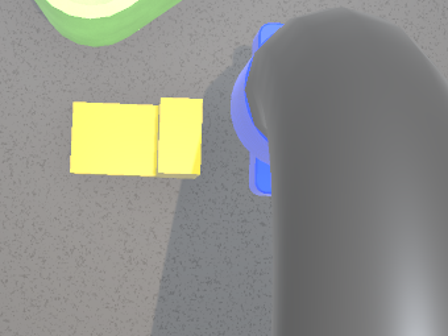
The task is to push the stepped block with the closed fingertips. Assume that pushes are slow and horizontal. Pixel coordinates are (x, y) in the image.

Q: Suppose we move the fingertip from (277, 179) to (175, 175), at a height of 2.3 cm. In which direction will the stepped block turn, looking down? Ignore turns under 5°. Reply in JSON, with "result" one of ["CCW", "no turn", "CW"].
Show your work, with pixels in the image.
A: In the image, it goes mostly left.
The center of mass is at (154, 139).
The push's line passes below the center of mass.
Pushing left, below the center of mass, turns it clockwise.
Answer: {"result": "CW"}
